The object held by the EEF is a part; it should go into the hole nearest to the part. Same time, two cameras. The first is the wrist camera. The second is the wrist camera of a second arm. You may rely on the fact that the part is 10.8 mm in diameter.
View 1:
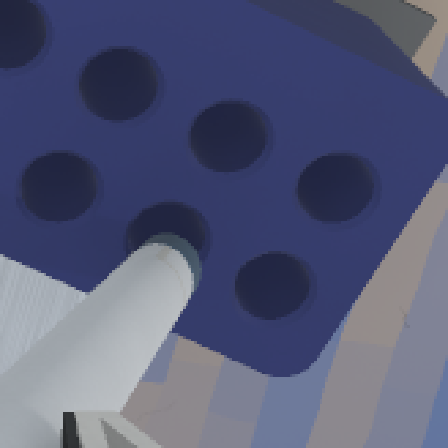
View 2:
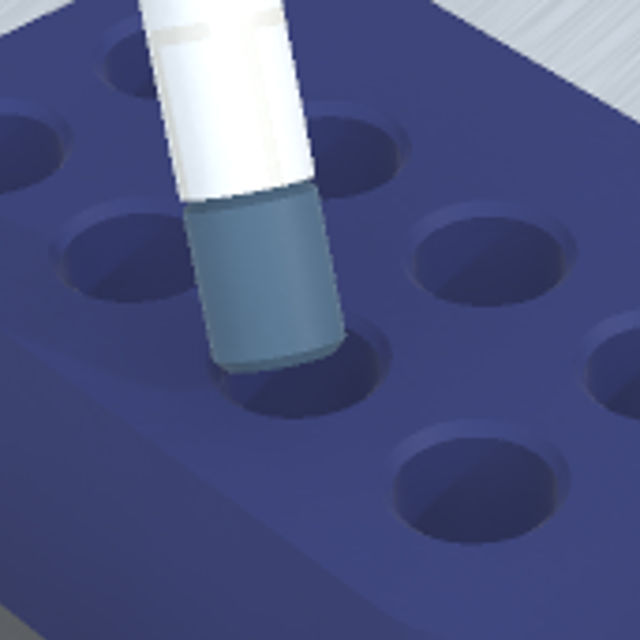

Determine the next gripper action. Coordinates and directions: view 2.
Tilt the part's tail end 6.6 degrees right and 29.8 degrees to the near side, pivoting on its leading end. Move the part 1.4 mm right and 2.9 mm to the far side. Then slide it straight in.
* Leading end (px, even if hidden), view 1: [169, 266]
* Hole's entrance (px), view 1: [167, 240]
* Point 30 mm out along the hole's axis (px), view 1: [208, 356]
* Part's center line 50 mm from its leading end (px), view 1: [121, 325]
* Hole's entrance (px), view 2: [299, 359]
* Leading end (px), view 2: [281, 359]
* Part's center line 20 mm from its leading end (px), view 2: [232, 108]
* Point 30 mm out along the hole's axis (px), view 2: [274, 39]
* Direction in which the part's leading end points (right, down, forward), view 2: [0.17, 0.94, 0.30]
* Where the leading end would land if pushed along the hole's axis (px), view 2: [283, 383]
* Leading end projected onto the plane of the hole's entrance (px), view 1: [166, 257]
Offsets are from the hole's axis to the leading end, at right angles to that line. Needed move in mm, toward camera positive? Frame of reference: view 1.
3.1 mm
